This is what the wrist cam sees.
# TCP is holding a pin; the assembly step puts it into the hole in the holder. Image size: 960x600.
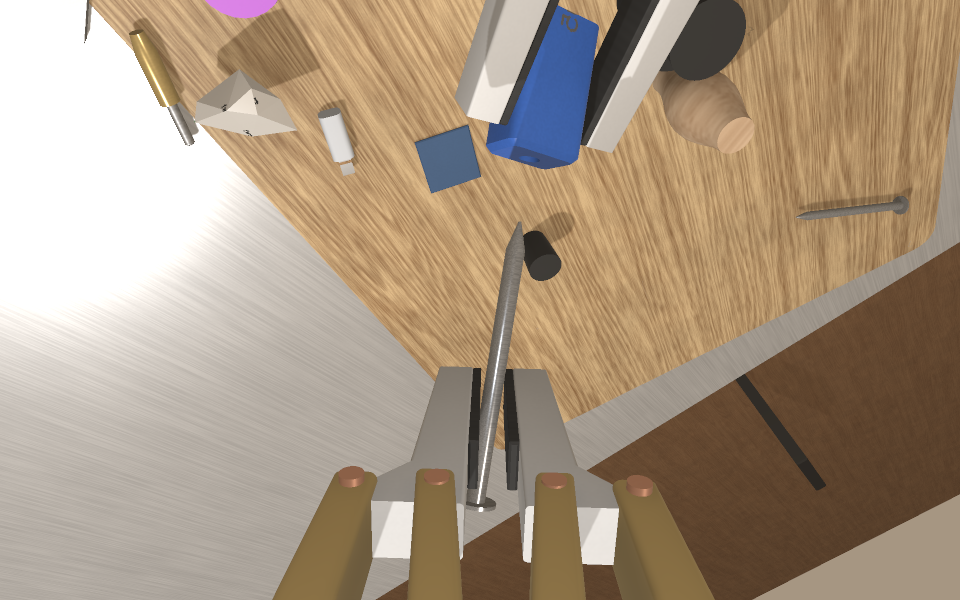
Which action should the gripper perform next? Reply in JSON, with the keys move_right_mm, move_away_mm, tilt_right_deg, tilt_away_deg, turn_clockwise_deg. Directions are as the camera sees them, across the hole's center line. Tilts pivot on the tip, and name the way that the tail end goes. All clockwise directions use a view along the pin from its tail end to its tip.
{"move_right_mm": -0.2, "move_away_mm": 0.1, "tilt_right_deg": 0, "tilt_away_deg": 0, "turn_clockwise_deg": 0}
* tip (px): [520, 221]
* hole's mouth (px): [529, 159]
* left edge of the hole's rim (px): [518, 157]
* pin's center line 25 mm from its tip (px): [505, 314]
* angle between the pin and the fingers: 73°
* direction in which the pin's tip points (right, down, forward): [0.16, -0.99, 0.01]
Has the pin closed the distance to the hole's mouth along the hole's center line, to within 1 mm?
no
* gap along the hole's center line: 17 mm
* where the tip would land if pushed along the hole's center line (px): [530, 159]
